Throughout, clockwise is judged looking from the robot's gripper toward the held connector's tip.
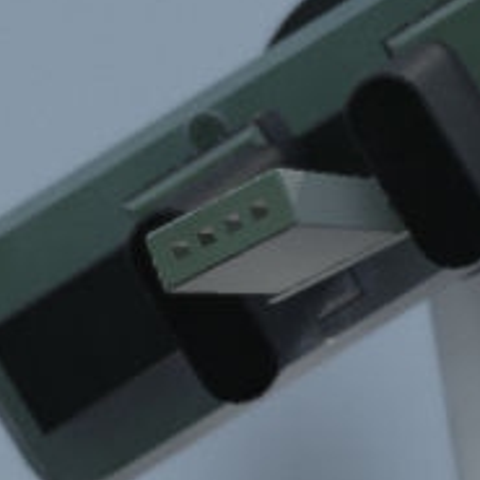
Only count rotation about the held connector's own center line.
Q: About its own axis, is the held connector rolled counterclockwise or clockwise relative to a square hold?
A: Counterclockwise
